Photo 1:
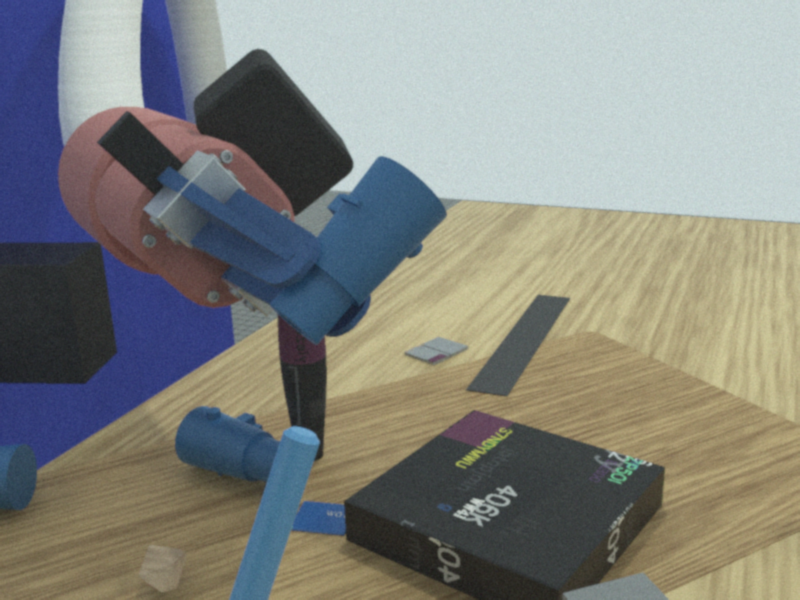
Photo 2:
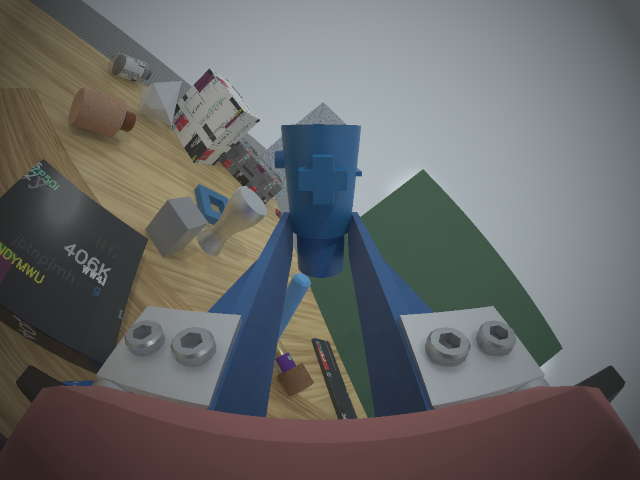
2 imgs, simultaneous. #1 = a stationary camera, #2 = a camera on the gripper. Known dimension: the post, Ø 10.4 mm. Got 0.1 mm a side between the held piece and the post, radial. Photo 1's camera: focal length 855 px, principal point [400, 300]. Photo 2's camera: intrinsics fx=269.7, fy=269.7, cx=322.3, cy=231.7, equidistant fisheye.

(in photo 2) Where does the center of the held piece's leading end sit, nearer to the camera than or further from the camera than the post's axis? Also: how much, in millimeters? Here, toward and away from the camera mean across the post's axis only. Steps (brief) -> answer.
Photo 2: leading end at [320, 266], post at [303, 277]
Photo 1: leading end at [293, 325], post at [303, 431]
Let g be the gap along the axis, d the offset away from photo 2's camera, and s the offset to the right in photo 2
s ≈ 4.5 mm
In photo 2 it looks 7.3 mm out along the axis: 0.85 g + 0.52 d - 0.01 s = 7.3
In photo 1 it looks 28.7 mm out along the axis: 0.96 g - 0.25 d - 0.09 s = 28.7
Solving: g = 23.8 mm, d = -24.9 mm
Answer: 24.9 mm nearer
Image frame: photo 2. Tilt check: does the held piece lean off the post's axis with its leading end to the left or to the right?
right
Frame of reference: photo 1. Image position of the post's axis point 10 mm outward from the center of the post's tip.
[314, 397]
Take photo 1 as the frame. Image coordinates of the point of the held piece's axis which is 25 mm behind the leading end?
[347, 262]
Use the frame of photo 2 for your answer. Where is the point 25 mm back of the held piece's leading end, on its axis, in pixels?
[320, 207]
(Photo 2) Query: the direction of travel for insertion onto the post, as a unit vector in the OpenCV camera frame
[-0.44, 0.82, 0.36]
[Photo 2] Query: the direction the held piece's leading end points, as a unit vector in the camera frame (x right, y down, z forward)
[0.00, 0.93, 0.37]
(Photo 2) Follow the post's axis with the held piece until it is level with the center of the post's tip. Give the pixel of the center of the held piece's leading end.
[297, 306]
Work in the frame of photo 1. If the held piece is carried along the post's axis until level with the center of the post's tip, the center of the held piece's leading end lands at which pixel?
[269, 400]
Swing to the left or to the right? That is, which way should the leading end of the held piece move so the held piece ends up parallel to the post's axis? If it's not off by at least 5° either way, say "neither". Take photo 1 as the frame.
right
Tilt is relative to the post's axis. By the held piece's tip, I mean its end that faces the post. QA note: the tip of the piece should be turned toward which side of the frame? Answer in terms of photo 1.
Right
